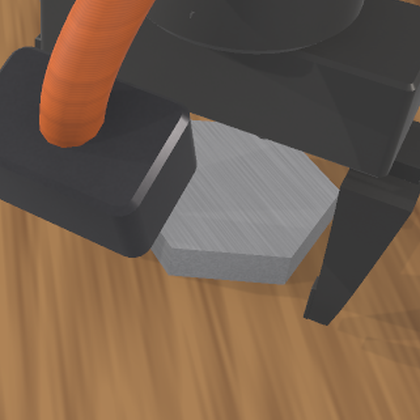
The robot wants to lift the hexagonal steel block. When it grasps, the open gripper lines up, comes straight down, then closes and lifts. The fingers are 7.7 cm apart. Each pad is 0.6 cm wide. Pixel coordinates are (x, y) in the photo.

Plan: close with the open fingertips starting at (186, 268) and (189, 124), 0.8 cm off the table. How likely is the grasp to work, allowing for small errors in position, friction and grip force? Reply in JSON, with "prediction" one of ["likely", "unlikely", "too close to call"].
{"prediction": "likely"}
